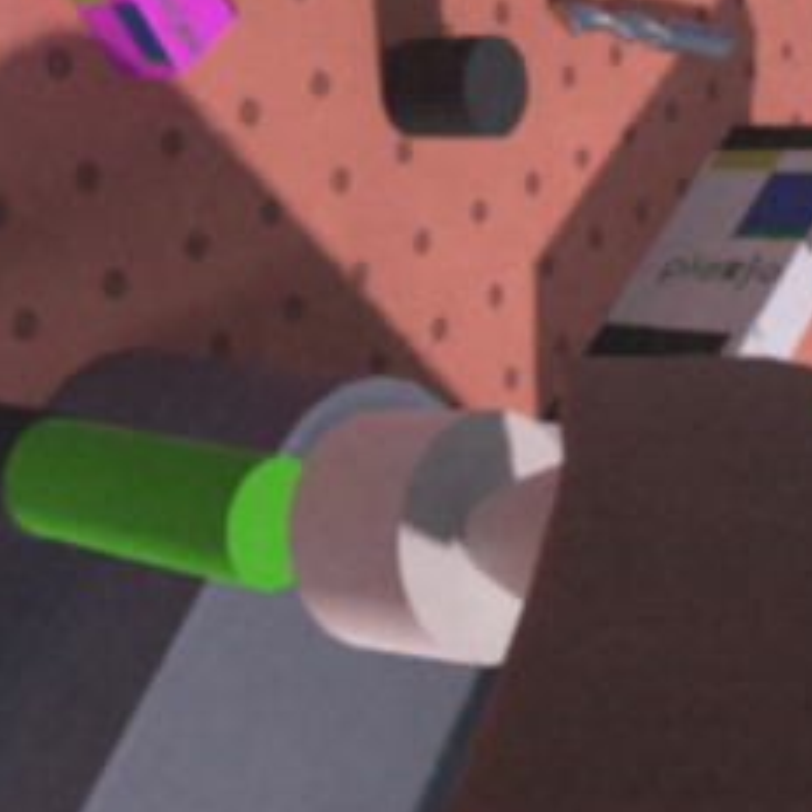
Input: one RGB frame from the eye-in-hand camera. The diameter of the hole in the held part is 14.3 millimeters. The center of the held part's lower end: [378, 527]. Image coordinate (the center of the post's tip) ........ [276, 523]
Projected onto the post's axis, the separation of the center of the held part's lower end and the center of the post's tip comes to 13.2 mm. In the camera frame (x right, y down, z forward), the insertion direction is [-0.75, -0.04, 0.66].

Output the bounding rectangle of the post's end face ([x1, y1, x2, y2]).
[227, 457, 323, 590]
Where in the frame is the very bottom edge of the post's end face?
[262, 590]
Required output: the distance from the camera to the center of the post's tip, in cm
17.2 cm
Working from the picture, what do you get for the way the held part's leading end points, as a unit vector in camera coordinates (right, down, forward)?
[-0.65, 0.08, 0.75]
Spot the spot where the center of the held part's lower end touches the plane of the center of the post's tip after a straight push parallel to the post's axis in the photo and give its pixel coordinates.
[280, 507]
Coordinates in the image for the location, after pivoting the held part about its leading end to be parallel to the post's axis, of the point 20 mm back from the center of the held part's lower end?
[549, 562]
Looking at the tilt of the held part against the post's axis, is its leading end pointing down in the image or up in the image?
Down
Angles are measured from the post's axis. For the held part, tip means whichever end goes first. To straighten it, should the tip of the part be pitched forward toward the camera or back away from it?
The tip should be pitched forward toward the camera.
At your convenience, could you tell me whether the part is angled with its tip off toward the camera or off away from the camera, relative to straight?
Away
